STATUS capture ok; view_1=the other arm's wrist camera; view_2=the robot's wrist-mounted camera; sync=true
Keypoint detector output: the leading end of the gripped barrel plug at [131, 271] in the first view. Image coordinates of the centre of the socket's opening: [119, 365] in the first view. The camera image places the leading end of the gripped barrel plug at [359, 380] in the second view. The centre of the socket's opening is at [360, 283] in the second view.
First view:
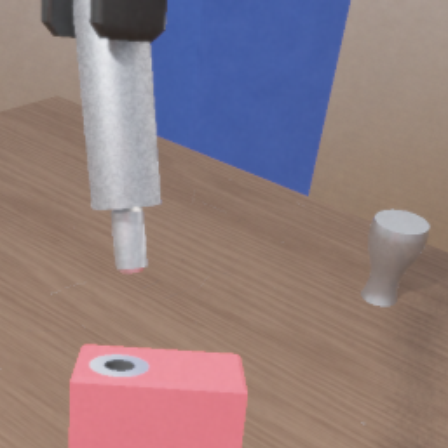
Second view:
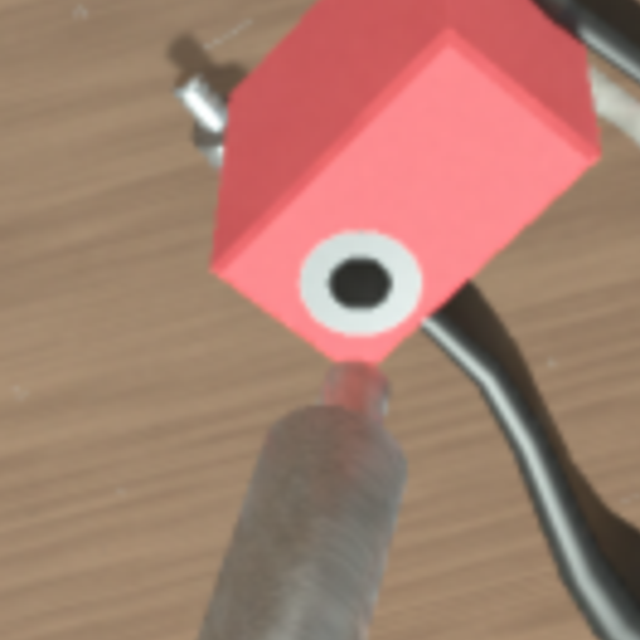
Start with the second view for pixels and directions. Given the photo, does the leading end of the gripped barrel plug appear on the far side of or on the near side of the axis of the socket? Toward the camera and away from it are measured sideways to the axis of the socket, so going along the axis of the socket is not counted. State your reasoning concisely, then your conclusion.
The second view: tip at [359, 380], socket at [360, 283]
The first view: tip at [131, 271], socket at [119, 365]
Let g be the gap along the axis, d the offset away from the second view's camera, and s the offset to the right in the second view
s ≈ 0.0 mm
In the second view it looks 7.8 mm out along the axis: 0.54 g + 0.84 d = 7.8
In the first view it looks 16.4 mm out along the axis: 0.93 g - 0.23 d - 0.29 s = 16.4
Solving: g = 17.2 mm, d = -1.8 mm
Answer: Near side
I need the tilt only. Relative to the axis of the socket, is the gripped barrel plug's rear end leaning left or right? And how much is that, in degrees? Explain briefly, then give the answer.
Tip at [359, 380]
30 mm back along its center line: [284, 630]
If it were straight, that would be at [355, 626]
The difference has a component of 70.5 px left
At about 13.98 px/mm, that's 70.5 / 13.98 = 5.0 mm
Its rear end leans asin(5.0 / 30) = 10° that way, so its tip points right
Answer: 10 deg left
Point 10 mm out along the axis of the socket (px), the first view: [121, 312]
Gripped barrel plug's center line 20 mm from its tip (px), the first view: [121, 149]
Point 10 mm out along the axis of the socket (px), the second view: [359, 348]
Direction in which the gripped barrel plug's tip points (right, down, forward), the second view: [0.21, -0.64, 0.74]
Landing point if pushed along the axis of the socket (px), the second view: [361, 266]
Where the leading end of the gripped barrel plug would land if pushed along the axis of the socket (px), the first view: [127, 363]
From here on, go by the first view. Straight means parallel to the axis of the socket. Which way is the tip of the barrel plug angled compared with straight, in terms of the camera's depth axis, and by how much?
Toward the camera, 7°
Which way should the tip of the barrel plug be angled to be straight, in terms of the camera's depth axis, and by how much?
Away from the camera, 7°
